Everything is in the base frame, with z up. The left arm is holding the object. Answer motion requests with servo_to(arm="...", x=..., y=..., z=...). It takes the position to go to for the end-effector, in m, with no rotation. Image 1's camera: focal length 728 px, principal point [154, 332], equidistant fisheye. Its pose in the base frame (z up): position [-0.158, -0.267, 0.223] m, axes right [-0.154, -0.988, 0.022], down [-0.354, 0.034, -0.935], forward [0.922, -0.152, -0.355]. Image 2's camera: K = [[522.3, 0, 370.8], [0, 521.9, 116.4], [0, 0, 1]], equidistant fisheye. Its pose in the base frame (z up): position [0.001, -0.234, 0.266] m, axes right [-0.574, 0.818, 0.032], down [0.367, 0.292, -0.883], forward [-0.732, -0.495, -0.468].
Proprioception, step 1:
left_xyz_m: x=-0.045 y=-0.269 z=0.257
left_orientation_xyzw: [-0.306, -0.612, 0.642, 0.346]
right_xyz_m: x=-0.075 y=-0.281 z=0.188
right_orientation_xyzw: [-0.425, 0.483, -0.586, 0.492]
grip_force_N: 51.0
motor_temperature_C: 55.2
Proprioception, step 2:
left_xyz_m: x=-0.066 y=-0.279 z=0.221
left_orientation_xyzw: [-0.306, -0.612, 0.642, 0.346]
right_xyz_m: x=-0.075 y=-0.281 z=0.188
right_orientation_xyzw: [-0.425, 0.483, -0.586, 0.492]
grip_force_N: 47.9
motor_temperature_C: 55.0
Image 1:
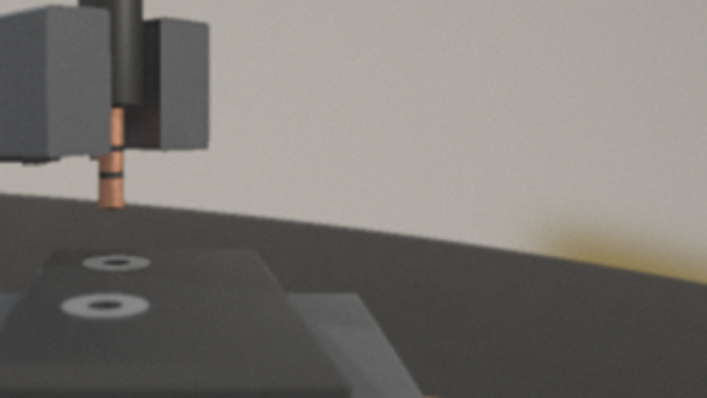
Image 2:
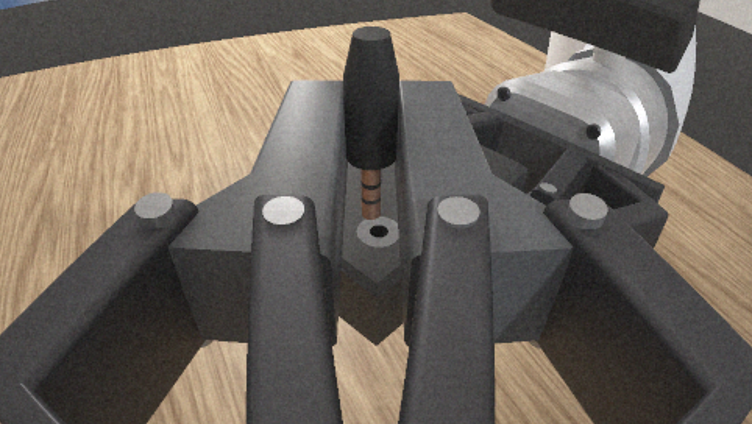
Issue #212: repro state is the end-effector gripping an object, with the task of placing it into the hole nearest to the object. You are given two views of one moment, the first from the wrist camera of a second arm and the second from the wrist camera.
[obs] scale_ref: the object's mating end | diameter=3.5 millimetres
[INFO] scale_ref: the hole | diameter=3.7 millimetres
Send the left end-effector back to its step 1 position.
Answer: servo_to(arm="left", x=-0.045, y=-0.269, z=0.257)
